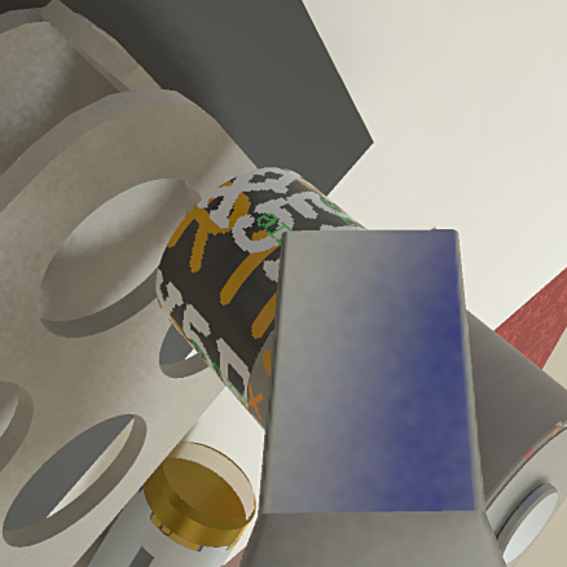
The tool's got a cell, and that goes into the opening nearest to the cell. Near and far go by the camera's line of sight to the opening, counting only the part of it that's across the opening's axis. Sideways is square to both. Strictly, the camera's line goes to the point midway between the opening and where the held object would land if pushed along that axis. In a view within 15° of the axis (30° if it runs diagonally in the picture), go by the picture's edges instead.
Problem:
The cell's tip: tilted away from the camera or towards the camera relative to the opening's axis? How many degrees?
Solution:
away, 10°

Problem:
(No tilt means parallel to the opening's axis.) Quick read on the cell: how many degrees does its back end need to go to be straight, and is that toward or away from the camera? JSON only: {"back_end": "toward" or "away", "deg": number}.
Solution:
{"back_end": "away", "deg": 10}

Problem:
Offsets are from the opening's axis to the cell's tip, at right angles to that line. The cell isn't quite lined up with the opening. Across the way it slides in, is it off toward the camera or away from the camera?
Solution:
away

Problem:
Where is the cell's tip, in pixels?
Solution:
[239, 248]

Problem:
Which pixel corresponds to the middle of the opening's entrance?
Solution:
[127, 259]

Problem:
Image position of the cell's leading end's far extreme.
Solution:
[275, 287]

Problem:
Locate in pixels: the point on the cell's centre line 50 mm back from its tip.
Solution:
[520, 518]

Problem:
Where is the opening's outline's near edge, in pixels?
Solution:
[81, 222]

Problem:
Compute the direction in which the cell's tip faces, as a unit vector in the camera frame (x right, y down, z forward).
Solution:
[-0.67, -0.45, 0.59]

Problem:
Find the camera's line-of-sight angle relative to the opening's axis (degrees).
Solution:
57°

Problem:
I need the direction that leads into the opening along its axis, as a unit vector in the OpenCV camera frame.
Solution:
[-0.74, -0.52, 0.44]

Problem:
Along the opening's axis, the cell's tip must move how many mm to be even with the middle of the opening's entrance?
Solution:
10.9 mm

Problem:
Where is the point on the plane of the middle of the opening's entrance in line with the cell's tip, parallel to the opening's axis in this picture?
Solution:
[189, 204]
